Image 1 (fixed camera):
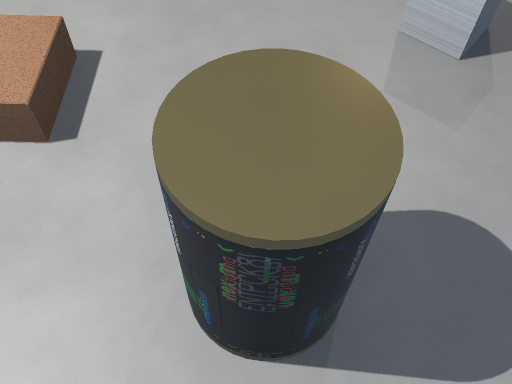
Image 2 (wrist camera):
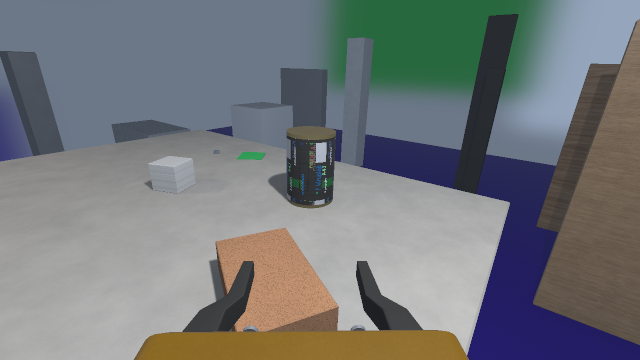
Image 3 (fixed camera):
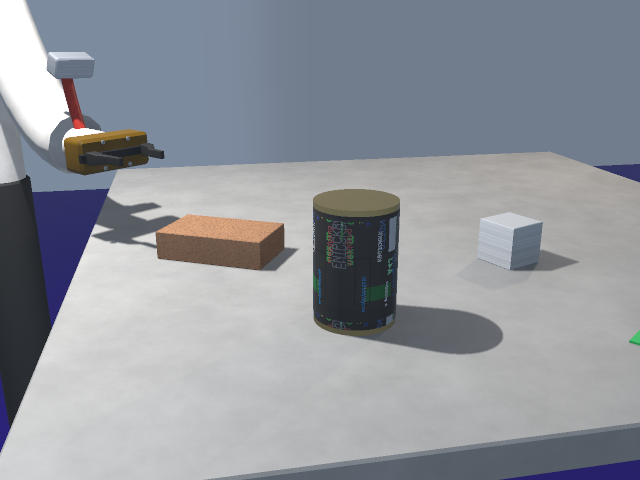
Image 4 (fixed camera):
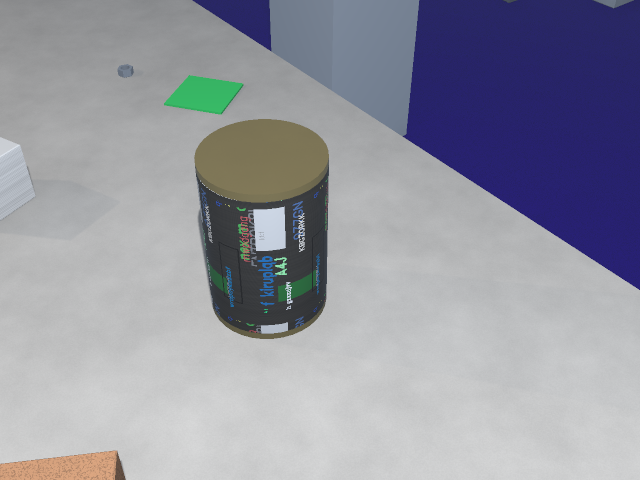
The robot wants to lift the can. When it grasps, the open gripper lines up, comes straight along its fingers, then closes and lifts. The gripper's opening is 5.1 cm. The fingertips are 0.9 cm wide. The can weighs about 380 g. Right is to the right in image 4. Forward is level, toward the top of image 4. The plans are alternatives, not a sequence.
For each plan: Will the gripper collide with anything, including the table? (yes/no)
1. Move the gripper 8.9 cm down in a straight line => yes
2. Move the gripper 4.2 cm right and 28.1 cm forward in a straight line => yes
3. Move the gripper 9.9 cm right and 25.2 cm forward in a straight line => no
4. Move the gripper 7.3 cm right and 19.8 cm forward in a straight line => no
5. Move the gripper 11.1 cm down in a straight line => yes
